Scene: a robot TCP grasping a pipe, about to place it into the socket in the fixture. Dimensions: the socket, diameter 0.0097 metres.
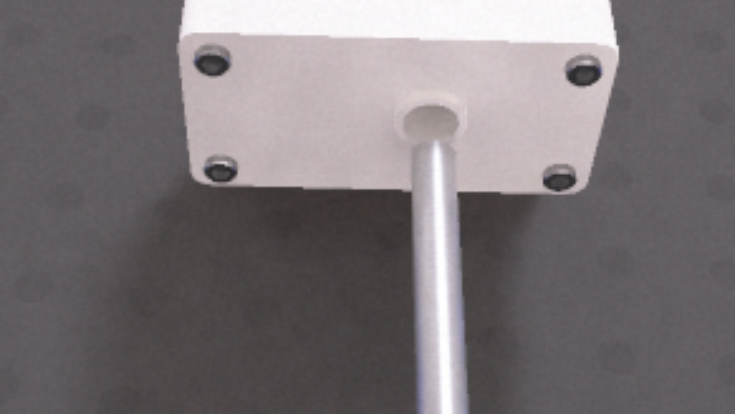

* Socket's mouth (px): (430, 124)
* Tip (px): (432, 154)
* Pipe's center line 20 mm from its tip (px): (436, 251)
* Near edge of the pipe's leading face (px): (432, 140)
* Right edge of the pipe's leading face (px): (455, 153)
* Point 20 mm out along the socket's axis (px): (434, 216)
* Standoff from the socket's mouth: 5 mm
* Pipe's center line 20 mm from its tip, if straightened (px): (436, 250)
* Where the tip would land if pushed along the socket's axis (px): (432, 134)
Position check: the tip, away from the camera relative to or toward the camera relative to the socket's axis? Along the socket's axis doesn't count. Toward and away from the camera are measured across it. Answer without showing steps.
Away
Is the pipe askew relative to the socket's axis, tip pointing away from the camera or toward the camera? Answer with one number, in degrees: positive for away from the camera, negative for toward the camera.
-1.0
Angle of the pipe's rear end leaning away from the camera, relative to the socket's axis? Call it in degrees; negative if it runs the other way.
1.0
